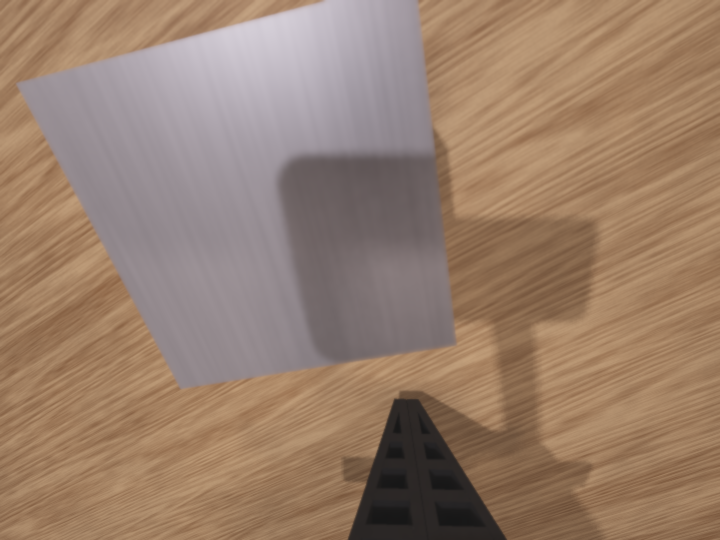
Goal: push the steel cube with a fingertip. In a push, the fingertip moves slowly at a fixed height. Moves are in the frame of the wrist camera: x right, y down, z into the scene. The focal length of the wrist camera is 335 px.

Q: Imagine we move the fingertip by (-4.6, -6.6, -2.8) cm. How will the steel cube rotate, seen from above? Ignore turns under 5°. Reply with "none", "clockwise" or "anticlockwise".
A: clockwise

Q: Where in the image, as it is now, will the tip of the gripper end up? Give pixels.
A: (271, 247)
